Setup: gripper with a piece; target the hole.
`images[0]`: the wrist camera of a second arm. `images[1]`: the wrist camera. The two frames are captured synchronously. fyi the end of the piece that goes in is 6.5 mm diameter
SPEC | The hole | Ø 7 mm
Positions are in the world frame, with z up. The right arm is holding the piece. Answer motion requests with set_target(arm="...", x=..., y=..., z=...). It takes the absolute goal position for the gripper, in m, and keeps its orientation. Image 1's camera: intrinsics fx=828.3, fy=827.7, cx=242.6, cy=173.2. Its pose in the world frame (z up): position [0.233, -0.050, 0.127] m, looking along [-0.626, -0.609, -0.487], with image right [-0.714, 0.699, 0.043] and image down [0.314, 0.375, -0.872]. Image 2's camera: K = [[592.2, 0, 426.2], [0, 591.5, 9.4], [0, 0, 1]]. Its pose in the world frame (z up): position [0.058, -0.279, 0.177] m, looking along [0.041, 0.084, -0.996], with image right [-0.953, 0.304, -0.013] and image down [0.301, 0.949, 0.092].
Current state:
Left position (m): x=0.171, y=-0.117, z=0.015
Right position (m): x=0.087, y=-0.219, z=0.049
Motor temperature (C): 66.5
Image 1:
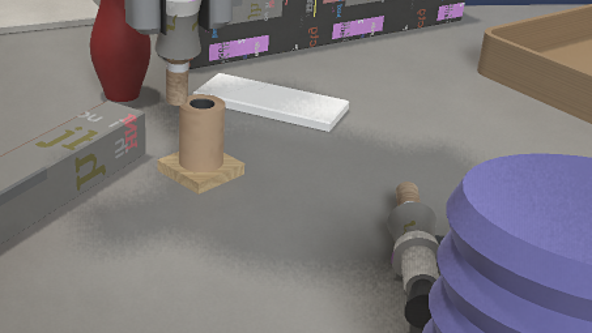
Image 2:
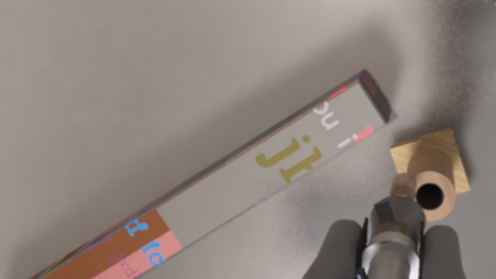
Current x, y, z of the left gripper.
x=0.171, y=-0.117, z=0.015
